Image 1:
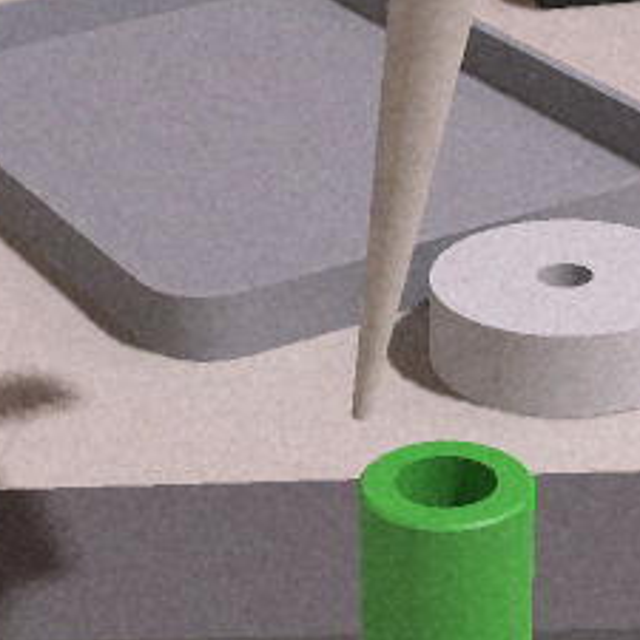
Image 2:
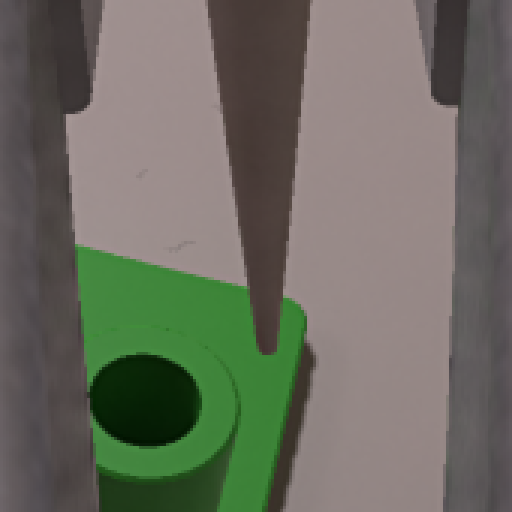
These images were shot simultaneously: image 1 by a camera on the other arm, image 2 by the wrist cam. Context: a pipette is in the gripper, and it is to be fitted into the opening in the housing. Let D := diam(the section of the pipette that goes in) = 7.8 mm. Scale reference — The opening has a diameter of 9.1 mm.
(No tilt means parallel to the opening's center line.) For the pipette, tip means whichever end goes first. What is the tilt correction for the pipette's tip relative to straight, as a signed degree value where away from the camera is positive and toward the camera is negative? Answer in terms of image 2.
+4°
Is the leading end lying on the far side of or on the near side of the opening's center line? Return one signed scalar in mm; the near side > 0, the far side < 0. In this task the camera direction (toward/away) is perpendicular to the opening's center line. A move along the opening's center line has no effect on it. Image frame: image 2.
-1.5
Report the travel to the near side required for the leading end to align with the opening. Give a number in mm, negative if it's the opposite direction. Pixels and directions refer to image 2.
1.5
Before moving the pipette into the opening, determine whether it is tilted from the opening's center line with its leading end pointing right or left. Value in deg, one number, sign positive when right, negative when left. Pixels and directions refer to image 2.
9
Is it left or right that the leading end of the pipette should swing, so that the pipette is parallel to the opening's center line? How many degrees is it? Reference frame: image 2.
9° left
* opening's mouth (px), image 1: (445, 481)
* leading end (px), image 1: (360, 416)
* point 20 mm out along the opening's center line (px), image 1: (445, 274)
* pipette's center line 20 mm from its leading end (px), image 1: (397, 200)
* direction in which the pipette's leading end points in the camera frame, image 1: [-0.10, 0.83, 0.55]
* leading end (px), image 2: (267, 347)
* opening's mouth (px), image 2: (145, 399)
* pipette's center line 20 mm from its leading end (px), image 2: (262, 172)
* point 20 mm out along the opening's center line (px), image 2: (163, 266)
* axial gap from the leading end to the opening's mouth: 9.3 mm
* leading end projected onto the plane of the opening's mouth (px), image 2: (253, 404)
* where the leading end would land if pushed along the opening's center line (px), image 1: (362, 511)
